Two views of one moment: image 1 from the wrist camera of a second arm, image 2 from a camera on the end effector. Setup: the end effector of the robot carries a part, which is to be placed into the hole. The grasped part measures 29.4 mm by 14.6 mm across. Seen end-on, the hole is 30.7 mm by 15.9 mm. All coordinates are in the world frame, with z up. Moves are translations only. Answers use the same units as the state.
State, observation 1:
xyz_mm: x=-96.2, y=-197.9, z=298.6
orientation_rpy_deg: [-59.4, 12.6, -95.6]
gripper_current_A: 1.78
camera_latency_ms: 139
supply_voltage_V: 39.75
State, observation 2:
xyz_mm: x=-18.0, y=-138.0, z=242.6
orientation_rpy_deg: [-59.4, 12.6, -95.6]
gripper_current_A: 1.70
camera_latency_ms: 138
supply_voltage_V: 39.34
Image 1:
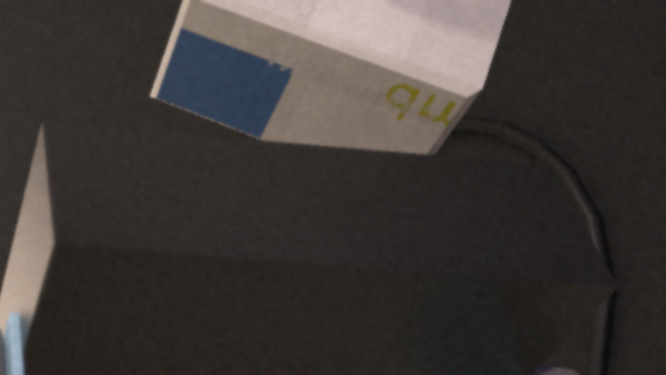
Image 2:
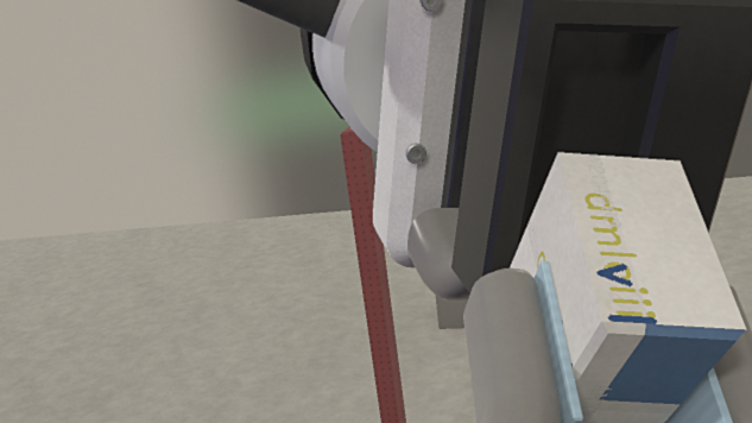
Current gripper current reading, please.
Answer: 1.70 A
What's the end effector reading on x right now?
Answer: -18.0 mm
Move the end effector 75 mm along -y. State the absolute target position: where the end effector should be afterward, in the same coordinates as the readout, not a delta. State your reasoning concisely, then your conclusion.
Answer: Now at x=-18.0, y=-138.0, z=242.6
Move by x=0.0, y=-75.0, z=0.0
x: -18.0 + 0.0 = -18.0
y: -138.0 - 75.0 = -213.0
z: 242.6 + 0.0 = 242.6
So: x=-18.0, y=-213.0, z=242.6
